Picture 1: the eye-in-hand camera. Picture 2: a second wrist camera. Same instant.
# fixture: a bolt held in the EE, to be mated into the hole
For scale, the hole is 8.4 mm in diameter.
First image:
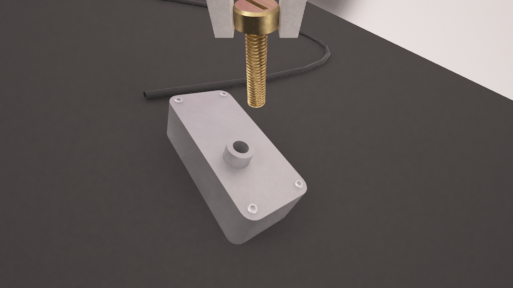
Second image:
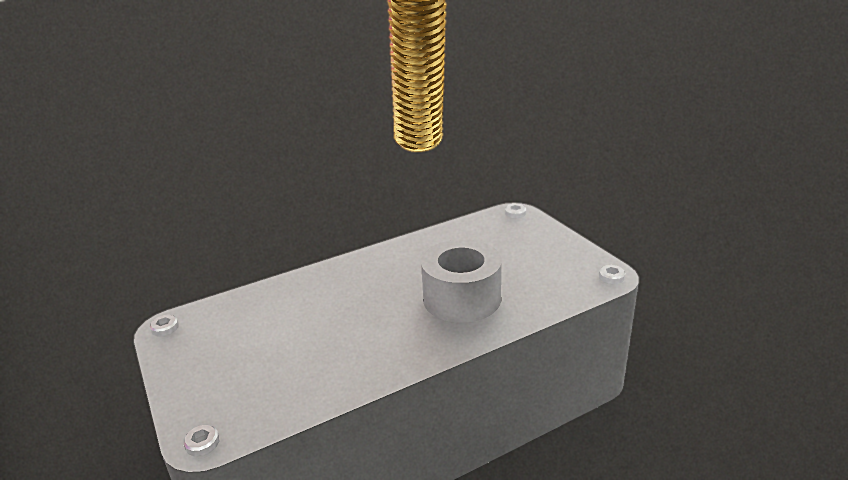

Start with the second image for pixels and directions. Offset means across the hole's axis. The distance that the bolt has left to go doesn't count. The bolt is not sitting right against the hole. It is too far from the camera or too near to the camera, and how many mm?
Too far from the camera, by 1.3 mm.
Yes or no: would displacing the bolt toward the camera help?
Yes
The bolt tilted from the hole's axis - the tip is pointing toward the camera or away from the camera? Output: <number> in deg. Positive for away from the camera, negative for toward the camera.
+19
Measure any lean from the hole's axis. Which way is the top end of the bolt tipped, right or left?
It's tipped right.
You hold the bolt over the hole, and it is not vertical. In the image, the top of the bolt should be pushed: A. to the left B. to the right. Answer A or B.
A
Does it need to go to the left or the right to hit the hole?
right
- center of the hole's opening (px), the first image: (240, 146)
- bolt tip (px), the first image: (256, 102)
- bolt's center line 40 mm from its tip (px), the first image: (256, 5)
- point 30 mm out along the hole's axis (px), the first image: (260, 98)
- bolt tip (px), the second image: (418, 137)
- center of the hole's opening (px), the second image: (461, 259)
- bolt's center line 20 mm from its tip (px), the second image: (417, 25)
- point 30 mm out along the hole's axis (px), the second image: (457, 97)
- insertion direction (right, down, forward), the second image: [0.05, 0.86, 0.51]
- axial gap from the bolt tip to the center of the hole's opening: 23.2 mm
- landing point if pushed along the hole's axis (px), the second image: (425, 257)
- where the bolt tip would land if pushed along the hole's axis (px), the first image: (242, 138)
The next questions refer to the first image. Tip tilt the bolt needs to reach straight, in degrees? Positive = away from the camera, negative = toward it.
-9°
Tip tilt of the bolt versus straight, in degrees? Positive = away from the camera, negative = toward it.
+9°
